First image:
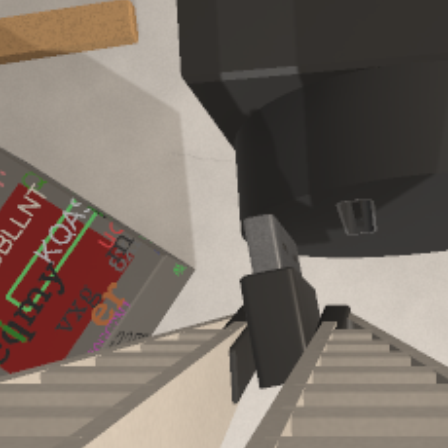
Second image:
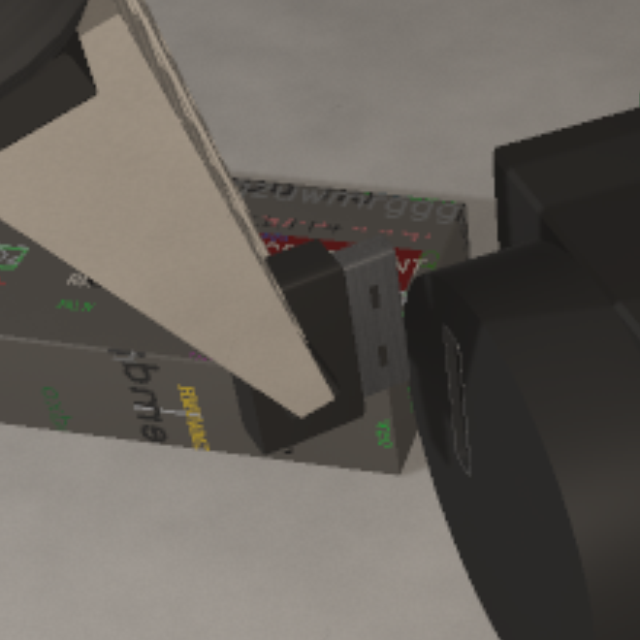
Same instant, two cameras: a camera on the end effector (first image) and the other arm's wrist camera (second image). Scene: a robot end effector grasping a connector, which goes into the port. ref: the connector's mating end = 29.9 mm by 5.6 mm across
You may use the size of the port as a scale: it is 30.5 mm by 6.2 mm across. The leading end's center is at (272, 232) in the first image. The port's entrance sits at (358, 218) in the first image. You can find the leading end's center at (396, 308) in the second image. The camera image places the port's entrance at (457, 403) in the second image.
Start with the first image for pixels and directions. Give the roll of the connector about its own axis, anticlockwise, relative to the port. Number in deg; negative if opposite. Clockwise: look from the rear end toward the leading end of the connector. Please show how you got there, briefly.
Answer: Across its leading end, its midline runs from (258, 235) to (285, 230)
Matched to the port, that would run from (258, 235) to (285, 230)
So it's rolled about 0°
So: 0

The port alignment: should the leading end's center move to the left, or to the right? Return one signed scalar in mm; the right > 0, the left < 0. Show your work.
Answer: Leading end at (272, 232), port at (358, 218)
Gap along the axis ≈ 3.6 mm
Pushed straight in, it lands at (271, 215)
Its miss has a component of 86.7 px to the left
Scale that way ≈ 4.78 px/mm
Offset = 86.7 / 4.78 = 18.1 mm
So: 18.1

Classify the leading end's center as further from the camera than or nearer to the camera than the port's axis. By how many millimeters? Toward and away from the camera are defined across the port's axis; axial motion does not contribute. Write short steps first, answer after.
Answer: The first image: leading end at (272, 232), port at (358, 218)
The second image: leading end at (396, 308), port at (457, 403)
Let g be the gap along the axis, d the offset away from the first image's camera, and s the offset to the right in the first image
s ≈ -18.1 mm
In the first image it looks 1.3 mm out along the axis: 0.97 g + 0.23 d + 0.02 s = 1.3
In the second image it looks -19.1 mm across the axis (down is positive): 0.66 d + 0.75 s = -19.1
Solving: g = 3.7 mm, d = -8.4 mm
So: 8.4 mm nearer

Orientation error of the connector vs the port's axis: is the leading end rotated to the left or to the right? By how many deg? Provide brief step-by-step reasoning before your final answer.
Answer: Leading end at (272, 232)
20 mm back along its center line: (290, 329)
If it were straight, that would be at (279, 331)
The difference has a component of 10.9 px to the right
At about 5.11 px/mm, that's 10.9 / 5.11 = 2.1 mm
Its rear end leans asin(2.1 / 20) = 6° that way, so its leading end points to the left
So: 6° left
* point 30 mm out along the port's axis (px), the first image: (370, 356)
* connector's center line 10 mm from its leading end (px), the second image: (345, 328)
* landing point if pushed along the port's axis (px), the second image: (415, 303)

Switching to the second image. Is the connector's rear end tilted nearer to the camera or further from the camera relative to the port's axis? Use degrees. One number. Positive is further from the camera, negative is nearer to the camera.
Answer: -5
